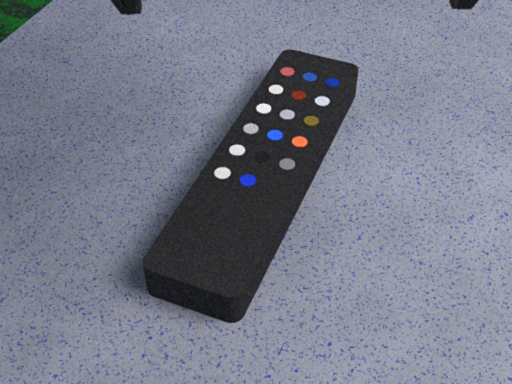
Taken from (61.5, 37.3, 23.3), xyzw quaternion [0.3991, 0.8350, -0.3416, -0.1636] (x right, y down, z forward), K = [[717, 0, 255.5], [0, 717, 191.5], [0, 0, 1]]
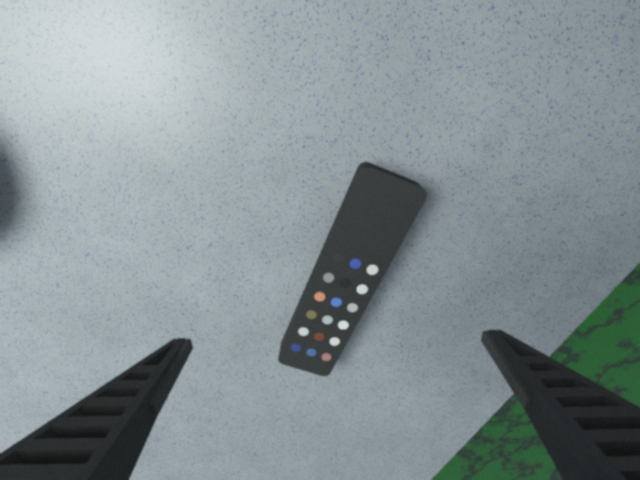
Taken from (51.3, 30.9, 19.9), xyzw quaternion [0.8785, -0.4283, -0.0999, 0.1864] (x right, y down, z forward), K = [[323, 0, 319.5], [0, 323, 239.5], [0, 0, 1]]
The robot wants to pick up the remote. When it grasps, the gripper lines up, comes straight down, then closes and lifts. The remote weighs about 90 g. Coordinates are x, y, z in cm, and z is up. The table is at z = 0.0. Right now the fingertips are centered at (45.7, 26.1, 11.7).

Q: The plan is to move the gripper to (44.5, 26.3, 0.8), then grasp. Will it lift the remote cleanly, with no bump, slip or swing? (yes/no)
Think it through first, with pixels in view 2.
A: Open fingertips: (244, 234) and (389, 229)
Their height above the table: 0.8 cm
Way in: a finger hits the remote at (394, 237).
Answer: no
